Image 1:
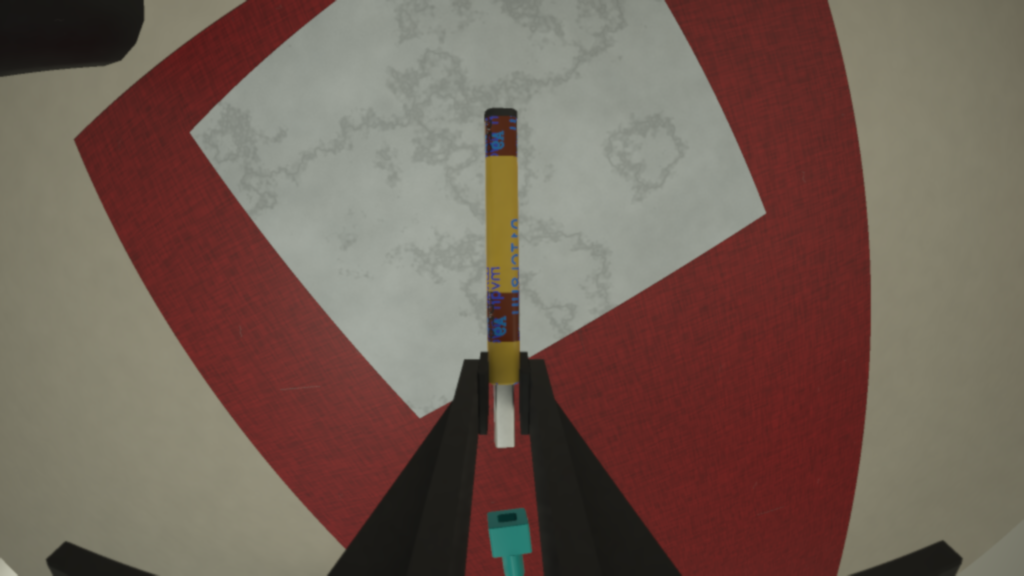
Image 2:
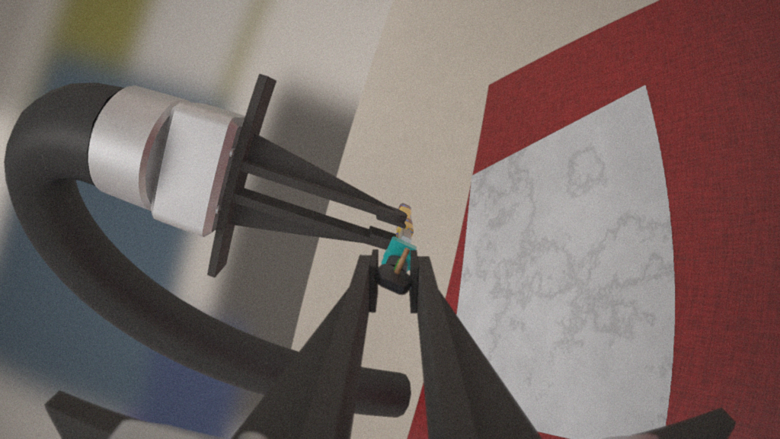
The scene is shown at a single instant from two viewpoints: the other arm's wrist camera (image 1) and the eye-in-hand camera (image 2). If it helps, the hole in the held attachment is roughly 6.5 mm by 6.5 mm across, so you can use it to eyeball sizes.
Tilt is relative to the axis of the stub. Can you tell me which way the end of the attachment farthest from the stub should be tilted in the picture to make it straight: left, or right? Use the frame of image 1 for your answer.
Left
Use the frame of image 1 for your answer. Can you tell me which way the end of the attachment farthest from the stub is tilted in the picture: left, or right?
Right
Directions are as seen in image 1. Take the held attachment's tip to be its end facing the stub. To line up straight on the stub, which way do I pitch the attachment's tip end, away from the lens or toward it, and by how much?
Toward the lens, 4°
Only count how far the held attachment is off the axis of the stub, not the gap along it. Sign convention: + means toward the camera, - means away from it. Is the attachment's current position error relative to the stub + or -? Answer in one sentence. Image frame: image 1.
The error is +.
